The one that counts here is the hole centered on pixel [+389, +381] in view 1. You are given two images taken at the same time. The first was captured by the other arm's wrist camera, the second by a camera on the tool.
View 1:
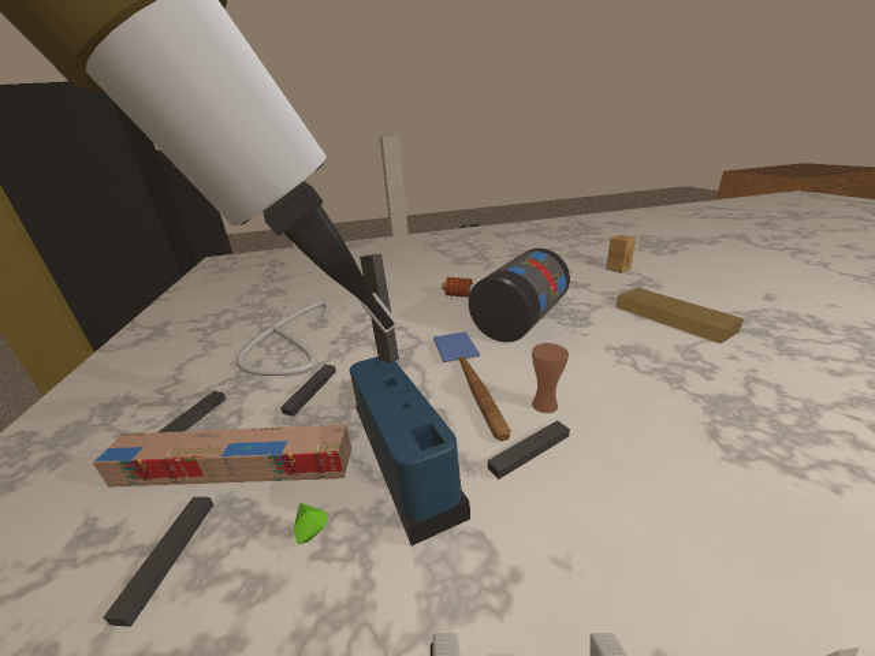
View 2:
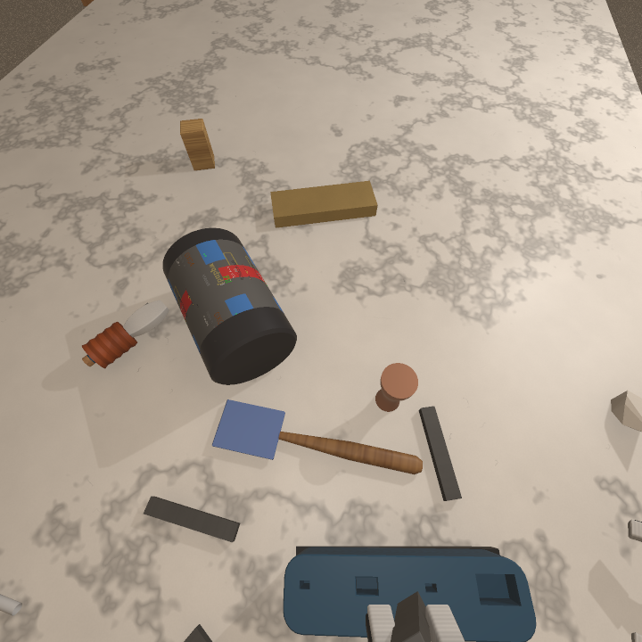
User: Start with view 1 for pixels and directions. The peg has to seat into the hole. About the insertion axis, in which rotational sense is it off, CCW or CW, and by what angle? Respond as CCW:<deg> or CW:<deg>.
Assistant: CCW:27
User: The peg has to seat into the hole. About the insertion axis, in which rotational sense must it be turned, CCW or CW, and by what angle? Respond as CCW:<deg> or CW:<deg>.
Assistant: CW:27
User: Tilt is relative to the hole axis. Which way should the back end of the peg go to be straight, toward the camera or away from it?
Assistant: Toward the camera, by 7°.
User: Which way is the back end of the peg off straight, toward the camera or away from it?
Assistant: Away from the camera, by 7°.
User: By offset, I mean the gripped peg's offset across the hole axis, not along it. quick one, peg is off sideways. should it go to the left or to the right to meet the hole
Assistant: to the left
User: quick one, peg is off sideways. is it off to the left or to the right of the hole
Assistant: to the right
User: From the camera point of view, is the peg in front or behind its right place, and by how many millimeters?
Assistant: In front, 17.4 mm
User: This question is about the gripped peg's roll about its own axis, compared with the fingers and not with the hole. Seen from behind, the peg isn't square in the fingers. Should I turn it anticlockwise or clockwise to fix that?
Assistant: clockwise
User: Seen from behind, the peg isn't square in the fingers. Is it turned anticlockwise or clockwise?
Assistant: anticlockwise
